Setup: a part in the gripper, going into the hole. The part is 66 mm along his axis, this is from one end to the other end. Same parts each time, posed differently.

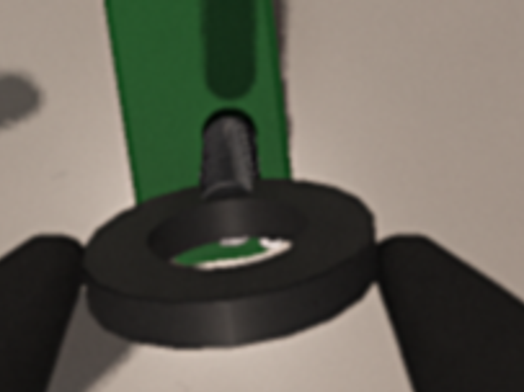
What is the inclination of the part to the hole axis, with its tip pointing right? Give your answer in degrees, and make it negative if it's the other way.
0

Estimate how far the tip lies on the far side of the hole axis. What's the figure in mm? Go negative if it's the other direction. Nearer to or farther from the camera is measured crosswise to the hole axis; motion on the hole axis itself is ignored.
-2

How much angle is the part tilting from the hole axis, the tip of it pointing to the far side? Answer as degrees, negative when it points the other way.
+1

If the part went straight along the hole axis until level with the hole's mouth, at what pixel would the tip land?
(229, 124)

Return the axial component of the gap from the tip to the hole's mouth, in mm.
11

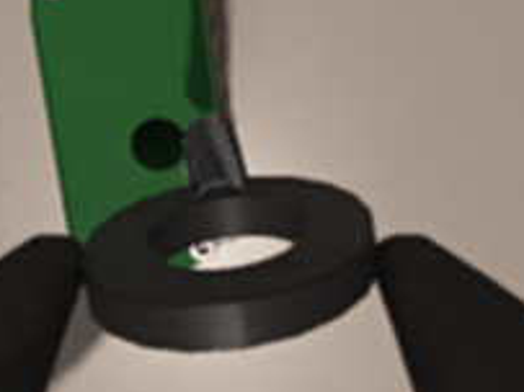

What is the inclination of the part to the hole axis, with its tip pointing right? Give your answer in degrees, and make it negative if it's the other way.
-4

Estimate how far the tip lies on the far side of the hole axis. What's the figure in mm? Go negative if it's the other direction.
-5

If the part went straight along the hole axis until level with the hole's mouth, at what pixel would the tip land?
(211, 126)

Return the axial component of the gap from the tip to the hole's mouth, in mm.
8
